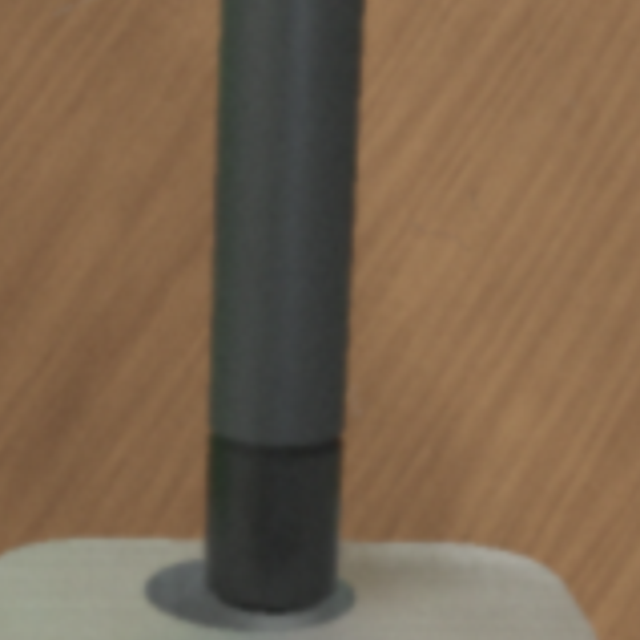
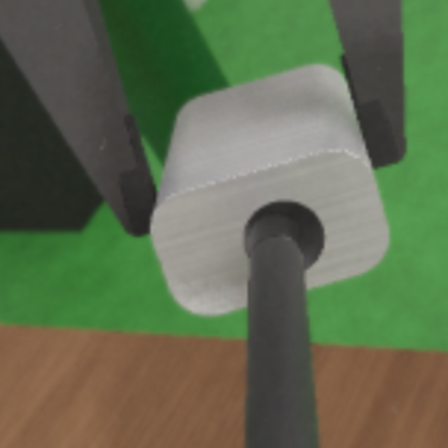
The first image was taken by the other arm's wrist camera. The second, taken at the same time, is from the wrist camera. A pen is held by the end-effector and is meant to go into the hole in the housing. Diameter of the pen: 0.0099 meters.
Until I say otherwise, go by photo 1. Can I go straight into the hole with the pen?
Yes. It's lined up and straight, so guide it straight in.
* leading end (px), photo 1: [269, 595]
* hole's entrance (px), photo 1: [249, 592]
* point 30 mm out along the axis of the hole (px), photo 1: [263, 188]
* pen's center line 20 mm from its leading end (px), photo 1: [279, 329]
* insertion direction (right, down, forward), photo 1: [-0.01, 0.96, 0.26]
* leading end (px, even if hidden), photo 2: [275, 236]
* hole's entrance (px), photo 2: [284, 238]
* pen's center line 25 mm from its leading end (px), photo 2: [277, 288]
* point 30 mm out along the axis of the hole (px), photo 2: [287, 303]
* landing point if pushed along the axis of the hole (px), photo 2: [275, 236]
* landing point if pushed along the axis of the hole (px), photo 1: [269, 597]
